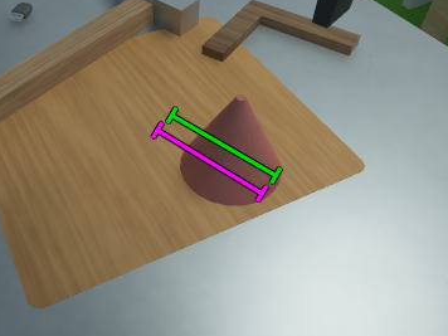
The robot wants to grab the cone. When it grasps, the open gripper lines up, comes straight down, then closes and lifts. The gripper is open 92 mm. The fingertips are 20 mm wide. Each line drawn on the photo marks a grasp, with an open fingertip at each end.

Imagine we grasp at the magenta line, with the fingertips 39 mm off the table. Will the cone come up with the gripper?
No
